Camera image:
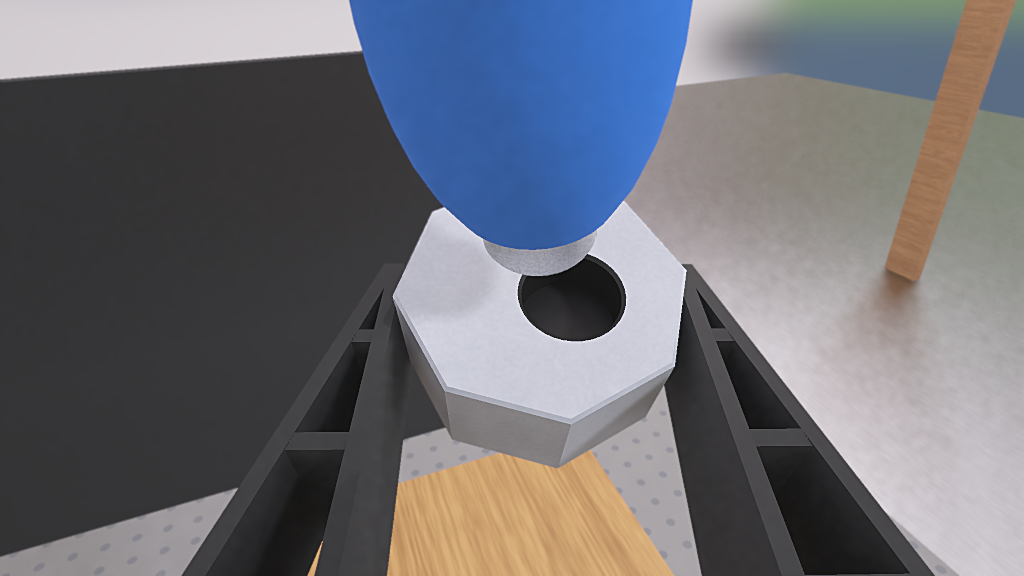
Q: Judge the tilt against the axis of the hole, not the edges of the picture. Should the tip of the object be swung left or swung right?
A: It should be swung left.
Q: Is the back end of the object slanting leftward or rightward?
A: It slants leftward.
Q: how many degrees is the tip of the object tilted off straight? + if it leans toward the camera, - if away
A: +3°
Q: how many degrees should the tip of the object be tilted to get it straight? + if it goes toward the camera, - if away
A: -3°
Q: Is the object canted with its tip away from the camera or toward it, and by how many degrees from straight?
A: Tip toward the camera, 3°
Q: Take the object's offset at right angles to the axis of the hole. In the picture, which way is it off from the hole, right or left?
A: left
